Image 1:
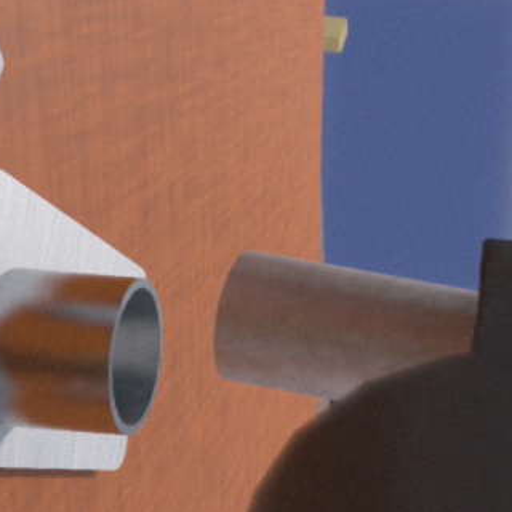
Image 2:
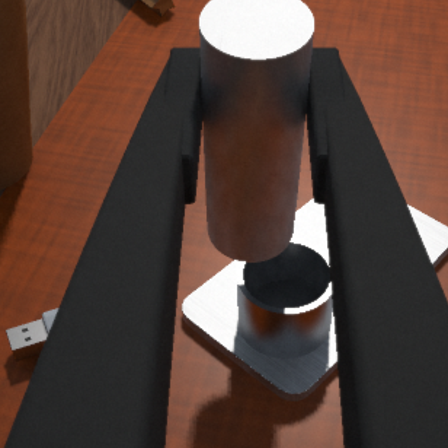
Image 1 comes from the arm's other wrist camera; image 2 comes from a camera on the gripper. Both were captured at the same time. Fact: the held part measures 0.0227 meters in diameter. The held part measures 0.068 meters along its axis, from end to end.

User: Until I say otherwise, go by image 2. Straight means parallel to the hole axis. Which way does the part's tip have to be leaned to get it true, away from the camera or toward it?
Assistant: Toward
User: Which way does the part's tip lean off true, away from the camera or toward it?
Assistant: Away
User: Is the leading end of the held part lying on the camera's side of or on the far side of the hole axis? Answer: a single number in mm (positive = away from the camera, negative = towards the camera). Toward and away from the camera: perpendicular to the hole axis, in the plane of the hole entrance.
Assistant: 1
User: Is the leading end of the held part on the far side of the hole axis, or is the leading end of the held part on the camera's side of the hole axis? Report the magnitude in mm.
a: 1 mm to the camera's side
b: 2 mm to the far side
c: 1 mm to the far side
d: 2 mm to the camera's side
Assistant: c
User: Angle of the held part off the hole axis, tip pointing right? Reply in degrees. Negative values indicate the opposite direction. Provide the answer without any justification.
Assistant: -1.5
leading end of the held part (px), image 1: (239, 315)
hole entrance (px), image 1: (137, 356)
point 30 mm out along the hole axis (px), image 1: (309, 370)
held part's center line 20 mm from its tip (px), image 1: (352, 336)
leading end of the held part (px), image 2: (250, 226)
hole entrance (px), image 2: (286, 274)
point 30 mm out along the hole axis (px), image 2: (290, 196)
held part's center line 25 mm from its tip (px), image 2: (252, 164)
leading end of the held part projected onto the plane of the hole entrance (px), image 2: (250, 271)
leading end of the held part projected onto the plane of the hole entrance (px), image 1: (132, 306)
